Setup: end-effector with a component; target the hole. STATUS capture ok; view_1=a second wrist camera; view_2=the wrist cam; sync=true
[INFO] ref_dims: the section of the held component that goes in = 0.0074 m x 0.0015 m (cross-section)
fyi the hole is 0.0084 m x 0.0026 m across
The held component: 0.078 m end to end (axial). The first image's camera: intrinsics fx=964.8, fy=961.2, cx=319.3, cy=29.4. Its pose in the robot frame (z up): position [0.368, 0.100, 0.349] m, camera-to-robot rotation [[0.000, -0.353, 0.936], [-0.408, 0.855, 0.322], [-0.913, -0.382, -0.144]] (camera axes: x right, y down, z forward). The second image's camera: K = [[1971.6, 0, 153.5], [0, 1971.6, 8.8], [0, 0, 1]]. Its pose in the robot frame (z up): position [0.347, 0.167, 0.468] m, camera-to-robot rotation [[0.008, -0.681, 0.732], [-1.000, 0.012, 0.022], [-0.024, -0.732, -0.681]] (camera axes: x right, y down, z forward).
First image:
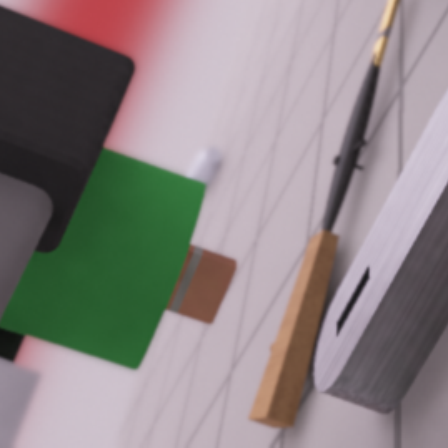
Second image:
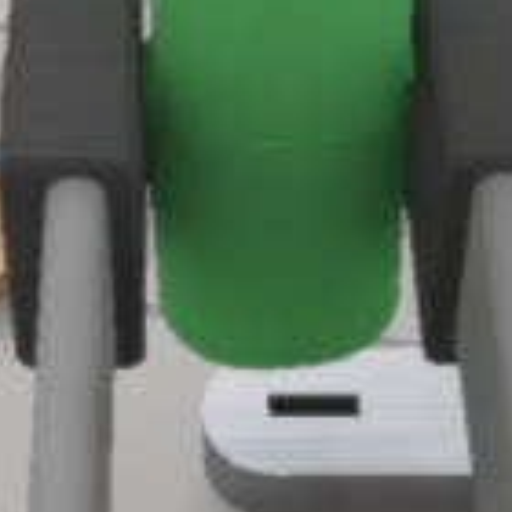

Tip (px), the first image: [225, 293]
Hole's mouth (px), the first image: [352, 300]
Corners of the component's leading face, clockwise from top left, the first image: [238, 260], [237, 267], [212, 325], [213, 317]
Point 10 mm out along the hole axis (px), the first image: [266, 268]
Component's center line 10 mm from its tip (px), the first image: [134, 262]
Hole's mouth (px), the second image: [314, 405]
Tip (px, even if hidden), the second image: [278, 330]
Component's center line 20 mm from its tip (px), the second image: [277, 173]
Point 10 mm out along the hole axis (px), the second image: [317, 337]
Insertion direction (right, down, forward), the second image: [0.02, 0.73, 0.68]
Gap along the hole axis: 13.2 mm
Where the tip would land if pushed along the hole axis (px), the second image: [276, 420]
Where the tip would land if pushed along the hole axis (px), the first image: [339, 335]

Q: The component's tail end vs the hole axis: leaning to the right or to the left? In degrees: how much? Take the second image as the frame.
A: 1 deg left

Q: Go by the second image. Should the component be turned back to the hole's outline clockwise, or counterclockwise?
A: clockwise

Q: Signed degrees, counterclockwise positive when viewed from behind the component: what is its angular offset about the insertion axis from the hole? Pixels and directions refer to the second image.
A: +5

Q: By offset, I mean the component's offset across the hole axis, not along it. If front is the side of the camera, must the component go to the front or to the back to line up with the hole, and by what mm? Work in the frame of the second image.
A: To the back, 1.9 mm.

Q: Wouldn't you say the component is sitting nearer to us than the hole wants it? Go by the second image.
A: Yes
